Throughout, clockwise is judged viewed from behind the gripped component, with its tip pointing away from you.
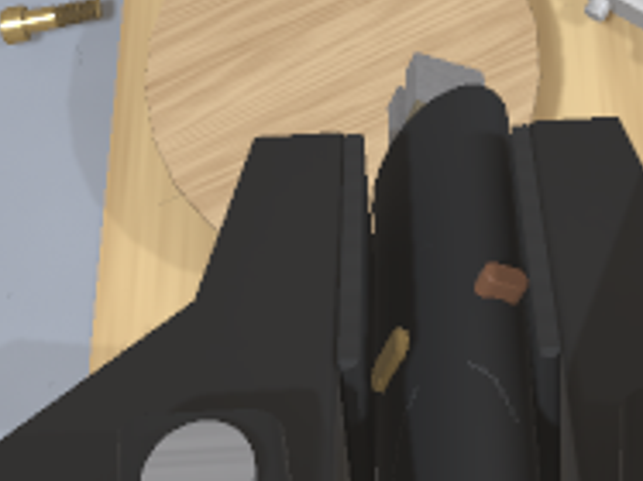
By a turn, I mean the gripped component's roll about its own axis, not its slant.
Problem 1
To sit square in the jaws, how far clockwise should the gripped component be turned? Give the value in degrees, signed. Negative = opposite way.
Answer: -25

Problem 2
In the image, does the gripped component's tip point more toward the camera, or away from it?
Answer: Away
